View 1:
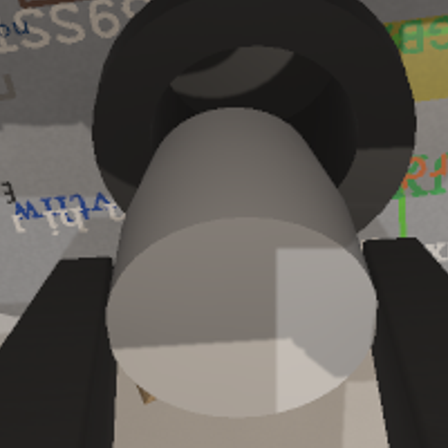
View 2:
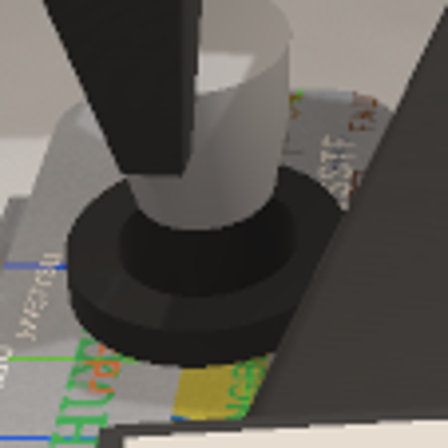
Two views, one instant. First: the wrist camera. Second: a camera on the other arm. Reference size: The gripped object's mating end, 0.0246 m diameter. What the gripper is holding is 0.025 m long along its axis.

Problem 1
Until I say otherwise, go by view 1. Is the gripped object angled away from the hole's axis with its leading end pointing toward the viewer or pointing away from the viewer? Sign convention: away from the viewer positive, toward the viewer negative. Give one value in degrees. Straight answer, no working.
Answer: -1.0

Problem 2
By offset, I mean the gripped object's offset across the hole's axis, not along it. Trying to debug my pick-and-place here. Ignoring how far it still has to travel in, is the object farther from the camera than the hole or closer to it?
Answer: Farther

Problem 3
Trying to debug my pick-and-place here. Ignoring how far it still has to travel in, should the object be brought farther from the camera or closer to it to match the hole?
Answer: Closer

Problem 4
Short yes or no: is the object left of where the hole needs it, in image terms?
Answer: Yes

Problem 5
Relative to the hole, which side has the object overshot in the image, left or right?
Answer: Left
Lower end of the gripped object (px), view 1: [232, 179]
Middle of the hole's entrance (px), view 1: [253, 141]
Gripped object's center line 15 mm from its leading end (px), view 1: [238, 262]
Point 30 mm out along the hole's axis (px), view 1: [261, 305]
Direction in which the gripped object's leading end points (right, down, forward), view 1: [-0.02, -0.63, 0.78]
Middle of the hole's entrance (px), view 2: [208, 238]
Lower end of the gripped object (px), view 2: [205, 185]
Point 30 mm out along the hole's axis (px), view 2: [196, 56]
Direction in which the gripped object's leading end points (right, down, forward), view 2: [-0.02, 0.87, 0.49]
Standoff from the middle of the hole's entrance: 7.0 mm
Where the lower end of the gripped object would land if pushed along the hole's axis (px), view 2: [208, 226]
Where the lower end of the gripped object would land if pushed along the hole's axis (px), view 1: [232, 147]
